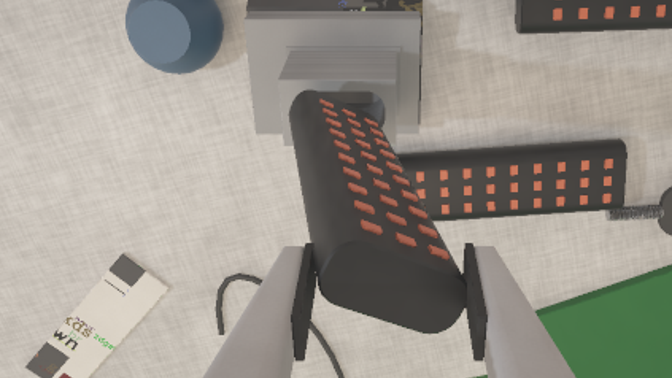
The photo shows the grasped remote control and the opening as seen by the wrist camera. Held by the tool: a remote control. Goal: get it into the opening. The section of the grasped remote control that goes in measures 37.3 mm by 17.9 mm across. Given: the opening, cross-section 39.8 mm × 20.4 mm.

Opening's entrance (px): (338, 113)
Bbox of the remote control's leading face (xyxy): [290, 91, 377, 150]
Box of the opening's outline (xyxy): [292, 90, 385, 136]
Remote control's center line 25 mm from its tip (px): (341, 141)
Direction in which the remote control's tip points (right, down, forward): [-0.18, -0.44, 0.88]
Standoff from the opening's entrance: 16.7 mm
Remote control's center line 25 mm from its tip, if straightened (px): (329, 146)
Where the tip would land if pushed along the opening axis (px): (337, 107)

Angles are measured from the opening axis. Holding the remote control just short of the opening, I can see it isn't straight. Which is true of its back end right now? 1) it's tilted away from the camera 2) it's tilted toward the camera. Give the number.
2

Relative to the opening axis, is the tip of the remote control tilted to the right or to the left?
Left

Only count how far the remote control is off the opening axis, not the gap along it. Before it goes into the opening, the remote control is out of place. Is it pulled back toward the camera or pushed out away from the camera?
Pulled back

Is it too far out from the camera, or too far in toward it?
Too far in toward the camera, 2.8 mm.

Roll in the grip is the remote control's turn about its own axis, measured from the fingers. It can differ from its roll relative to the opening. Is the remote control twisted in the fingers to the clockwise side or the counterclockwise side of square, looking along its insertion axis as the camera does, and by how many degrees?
the clockwise side, 26 degrees

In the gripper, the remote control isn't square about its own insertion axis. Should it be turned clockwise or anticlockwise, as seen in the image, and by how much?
anticlockwise, 26°

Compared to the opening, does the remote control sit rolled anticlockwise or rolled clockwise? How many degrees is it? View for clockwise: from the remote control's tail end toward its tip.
27 degrees clockwise

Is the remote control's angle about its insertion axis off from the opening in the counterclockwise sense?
No.
